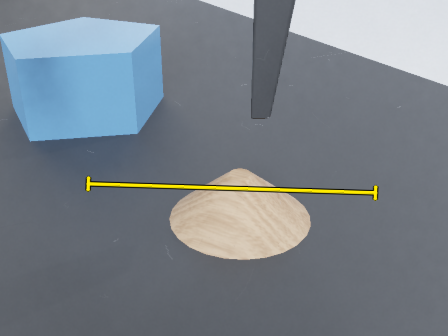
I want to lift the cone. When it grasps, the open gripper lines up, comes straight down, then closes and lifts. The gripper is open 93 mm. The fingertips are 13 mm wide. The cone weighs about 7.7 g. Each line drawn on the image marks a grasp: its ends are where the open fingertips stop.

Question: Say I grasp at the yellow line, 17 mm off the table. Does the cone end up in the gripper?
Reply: No.
